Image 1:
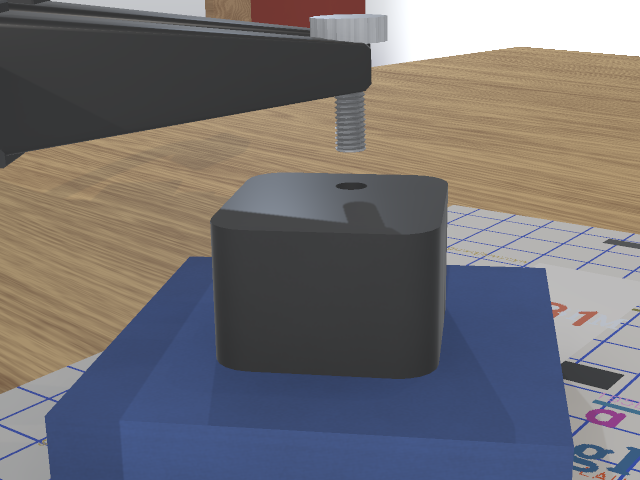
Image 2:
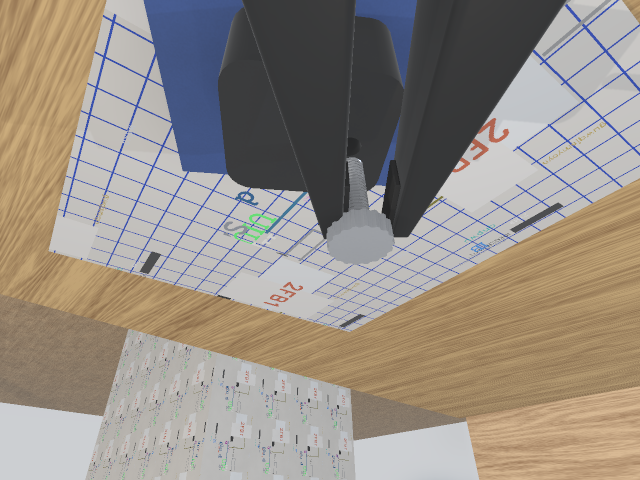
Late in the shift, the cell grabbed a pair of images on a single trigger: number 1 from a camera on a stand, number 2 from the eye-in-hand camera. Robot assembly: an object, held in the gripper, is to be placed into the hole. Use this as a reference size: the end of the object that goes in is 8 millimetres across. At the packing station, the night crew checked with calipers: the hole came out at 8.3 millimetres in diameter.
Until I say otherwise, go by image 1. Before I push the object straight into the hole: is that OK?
Yes. It's lined up and straight, so slide it straight in.
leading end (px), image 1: (350, 149)
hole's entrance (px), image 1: (351, 186)
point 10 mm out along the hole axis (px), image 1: (351, 147)
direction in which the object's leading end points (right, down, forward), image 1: [0.02, 0.97, 0.26]
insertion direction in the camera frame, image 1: [0.01, 0.96, 0.28]
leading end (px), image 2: (351, 165)
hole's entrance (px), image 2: (349, 146)
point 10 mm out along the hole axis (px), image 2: (351, 167)
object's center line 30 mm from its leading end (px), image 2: (359, 237)
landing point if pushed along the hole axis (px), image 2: (349, 146)
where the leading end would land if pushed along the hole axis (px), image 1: (351, 186)
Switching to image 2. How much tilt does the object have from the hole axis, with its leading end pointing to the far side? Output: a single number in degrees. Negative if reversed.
0
